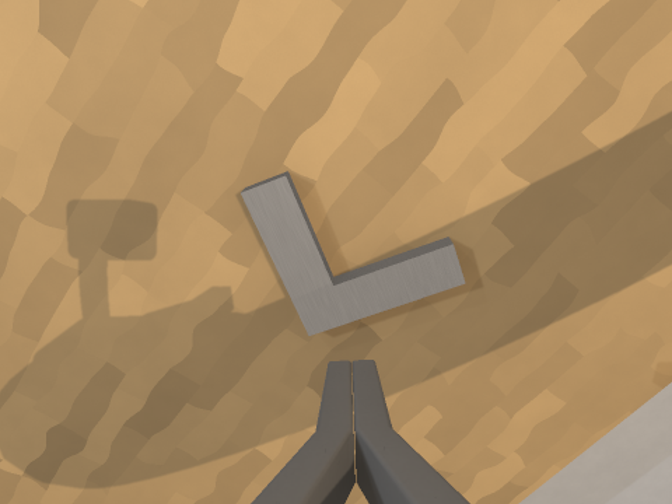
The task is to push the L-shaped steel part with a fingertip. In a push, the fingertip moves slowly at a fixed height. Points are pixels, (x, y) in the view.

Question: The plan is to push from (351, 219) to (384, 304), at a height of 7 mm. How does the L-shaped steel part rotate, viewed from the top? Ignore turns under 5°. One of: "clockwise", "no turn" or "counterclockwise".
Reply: clockwise
